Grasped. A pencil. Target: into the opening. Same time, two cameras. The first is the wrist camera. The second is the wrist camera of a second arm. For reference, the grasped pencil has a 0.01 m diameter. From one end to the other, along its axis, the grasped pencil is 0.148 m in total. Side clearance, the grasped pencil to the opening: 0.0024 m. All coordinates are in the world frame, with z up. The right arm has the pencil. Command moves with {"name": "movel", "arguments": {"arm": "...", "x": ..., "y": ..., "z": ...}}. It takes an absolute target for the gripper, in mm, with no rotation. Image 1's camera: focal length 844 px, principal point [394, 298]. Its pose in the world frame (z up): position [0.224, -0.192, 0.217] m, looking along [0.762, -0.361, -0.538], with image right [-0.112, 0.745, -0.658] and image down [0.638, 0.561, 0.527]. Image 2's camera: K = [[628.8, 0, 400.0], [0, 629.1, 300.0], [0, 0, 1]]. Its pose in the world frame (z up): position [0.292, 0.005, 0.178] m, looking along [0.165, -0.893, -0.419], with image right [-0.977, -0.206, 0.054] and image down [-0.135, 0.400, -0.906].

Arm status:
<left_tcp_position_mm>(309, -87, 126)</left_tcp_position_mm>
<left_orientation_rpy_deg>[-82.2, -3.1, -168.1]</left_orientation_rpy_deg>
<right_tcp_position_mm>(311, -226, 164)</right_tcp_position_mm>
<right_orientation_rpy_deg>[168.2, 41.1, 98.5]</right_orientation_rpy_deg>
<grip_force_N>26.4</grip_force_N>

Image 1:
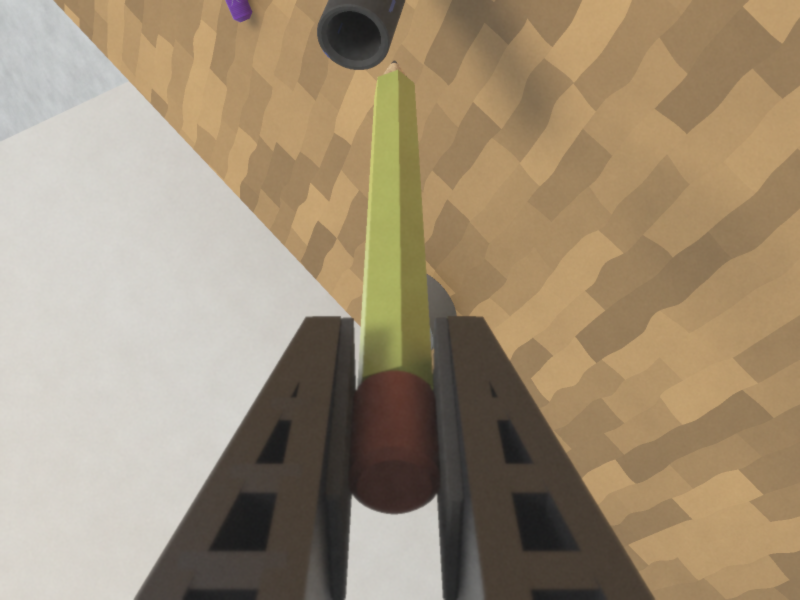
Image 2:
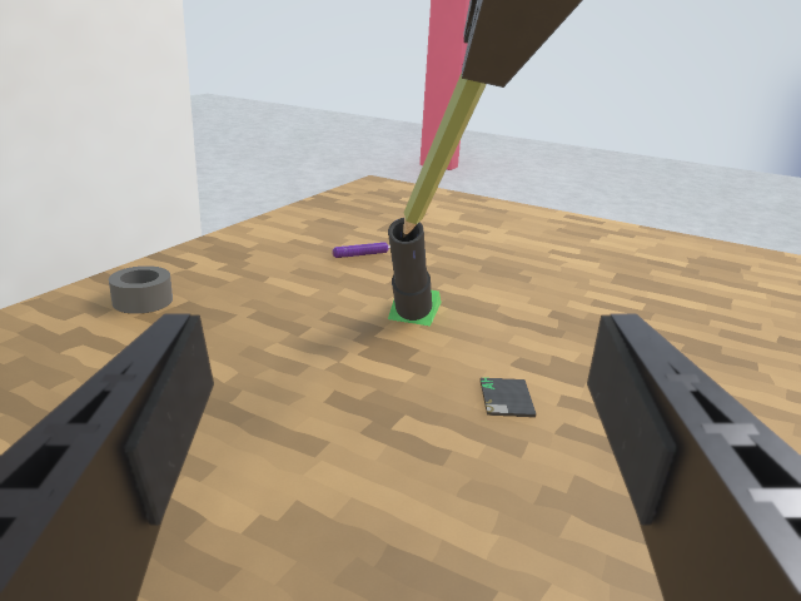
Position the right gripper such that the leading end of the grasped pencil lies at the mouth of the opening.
{"name": "movel", "arguments": {"arm": "right", "x": 313, "y": -242, "z": 162}}
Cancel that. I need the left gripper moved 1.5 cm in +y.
{"name": "movel", "arguments": {"arm": "left", "x": 309, "y": -72, "z": 126}}
